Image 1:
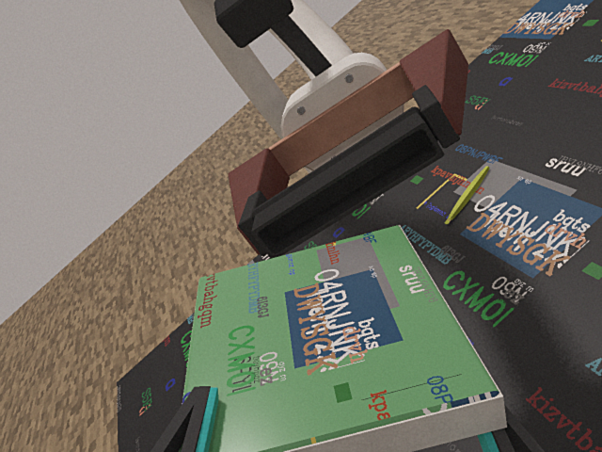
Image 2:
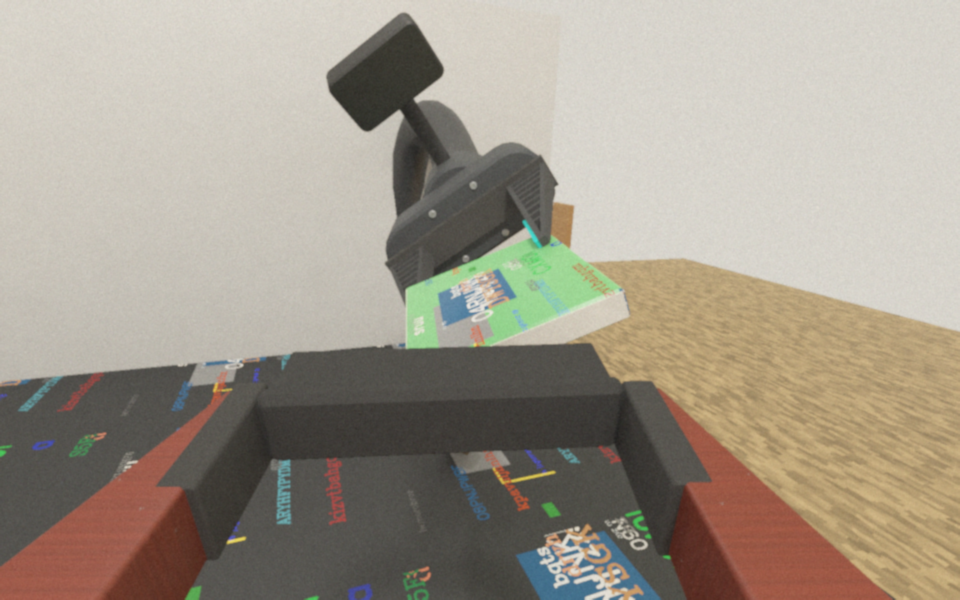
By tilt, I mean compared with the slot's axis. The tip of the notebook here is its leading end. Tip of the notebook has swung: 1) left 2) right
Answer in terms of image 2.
2

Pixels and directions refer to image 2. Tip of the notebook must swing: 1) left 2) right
1

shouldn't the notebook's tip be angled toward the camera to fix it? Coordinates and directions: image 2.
no

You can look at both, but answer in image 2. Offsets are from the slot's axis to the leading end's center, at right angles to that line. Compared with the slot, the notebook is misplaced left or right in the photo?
Right

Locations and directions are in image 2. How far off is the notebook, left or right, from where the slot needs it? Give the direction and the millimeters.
23.8 mm right

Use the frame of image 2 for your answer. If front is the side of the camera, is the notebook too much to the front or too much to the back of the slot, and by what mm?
Too much to the back, 9.2 mm.
